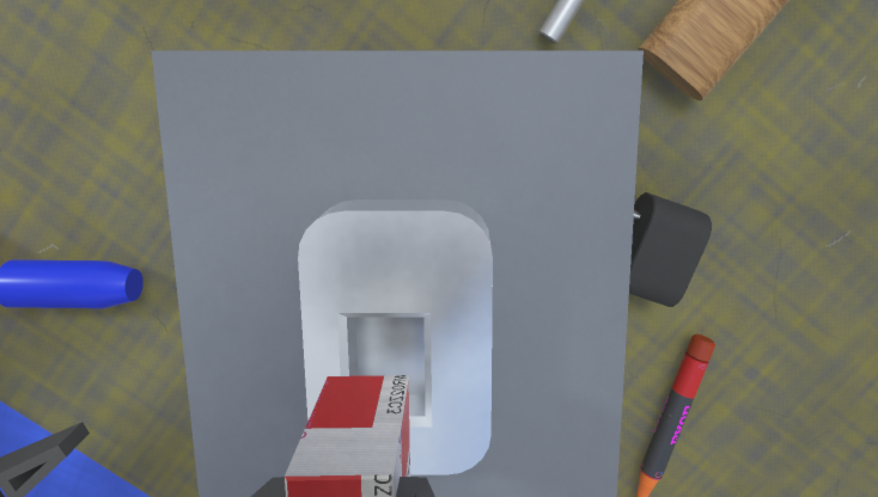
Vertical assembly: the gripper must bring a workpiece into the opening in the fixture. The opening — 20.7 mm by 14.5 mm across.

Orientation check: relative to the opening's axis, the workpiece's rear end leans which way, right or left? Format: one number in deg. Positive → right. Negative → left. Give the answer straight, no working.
1

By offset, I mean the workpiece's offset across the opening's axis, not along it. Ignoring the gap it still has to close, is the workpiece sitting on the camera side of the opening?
No

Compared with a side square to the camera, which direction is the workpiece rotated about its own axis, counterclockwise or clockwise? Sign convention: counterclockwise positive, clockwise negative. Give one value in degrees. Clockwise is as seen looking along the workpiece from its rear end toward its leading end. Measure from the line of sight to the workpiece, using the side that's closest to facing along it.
14
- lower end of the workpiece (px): x=370, y=427
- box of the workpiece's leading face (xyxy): [327, 374, 410, 478]
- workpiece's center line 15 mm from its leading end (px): x=356, y=486
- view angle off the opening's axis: 28°
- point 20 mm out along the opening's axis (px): x=368, y=432
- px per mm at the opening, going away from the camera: 4.9
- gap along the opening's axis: 1.2 cm
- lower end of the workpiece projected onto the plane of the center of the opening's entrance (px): x=380, y=390
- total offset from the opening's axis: 0.4 cm
